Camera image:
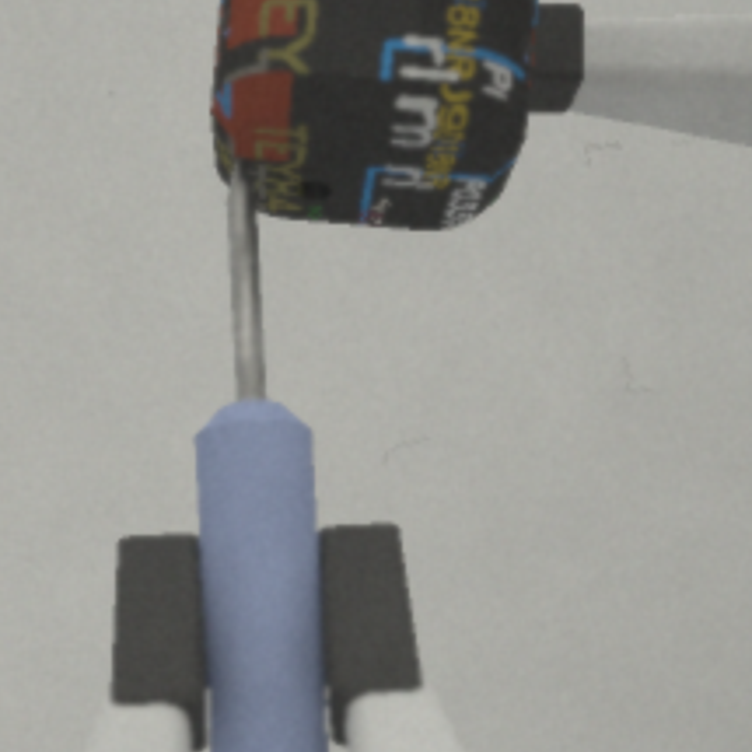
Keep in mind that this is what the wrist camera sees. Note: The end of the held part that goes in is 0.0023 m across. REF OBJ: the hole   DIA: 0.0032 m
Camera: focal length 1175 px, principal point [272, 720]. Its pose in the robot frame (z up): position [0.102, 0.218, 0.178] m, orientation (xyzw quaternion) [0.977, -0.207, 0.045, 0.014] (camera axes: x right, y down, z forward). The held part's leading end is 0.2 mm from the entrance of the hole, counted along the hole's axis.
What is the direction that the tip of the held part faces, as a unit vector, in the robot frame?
[0.36, 0.93, -0.03]

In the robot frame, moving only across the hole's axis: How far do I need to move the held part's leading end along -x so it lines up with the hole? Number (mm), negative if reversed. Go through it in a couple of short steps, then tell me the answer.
Move right ≈ 6.0 mm, along [0.87, -0.48, 0.06]
Move to the far side ≈ 4.6 mm, along [0.04, -0.04, -1.00]
x: 6.0 × 0.87 + 4.6 × 0.04 = 5.4 mm
Answer: -5.4

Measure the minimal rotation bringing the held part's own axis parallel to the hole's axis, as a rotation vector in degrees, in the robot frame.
[1, -1, -8]

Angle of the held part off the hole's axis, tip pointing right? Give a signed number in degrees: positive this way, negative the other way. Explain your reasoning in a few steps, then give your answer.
Tip at [239, 156]
30 mm back along its center line: [259, 545]
If it were straight, that would be at [205, 544]
The difference has a component of 53.5 px right
At about 13.08 px/mm, that's 53.5 / 13.08 = 4.1 mm
Its back end leans asin(4.1 / 30) = 8° that way, so its tip points left
Answer: -8

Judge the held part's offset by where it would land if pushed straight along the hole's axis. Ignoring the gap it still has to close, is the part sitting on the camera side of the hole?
Yes

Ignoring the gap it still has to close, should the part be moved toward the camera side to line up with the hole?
No

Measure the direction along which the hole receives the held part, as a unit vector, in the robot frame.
[0.48, 0.88, -0.02]

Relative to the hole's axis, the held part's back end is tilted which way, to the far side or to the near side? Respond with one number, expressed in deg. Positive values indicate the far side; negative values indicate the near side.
0

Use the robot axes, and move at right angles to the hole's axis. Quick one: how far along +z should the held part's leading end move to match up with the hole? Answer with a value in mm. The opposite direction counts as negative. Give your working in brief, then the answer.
Move right ≈ 6.0 mm, along [0.87, -0.48, 0.06]
Move to the far side ≈ 4.6 mm, along [0.04, -0.04, -1.00]
z: 6.0 × 0.06 + 4.6 × -1.0 = -4.2 mm
Answer: -4.2
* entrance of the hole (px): [312, 190]
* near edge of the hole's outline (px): [314, 181]
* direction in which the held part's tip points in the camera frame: [-0.05, -1.00, 0.02]
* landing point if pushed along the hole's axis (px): [239, 154]
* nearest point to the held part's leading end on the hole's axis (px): [312, 192]
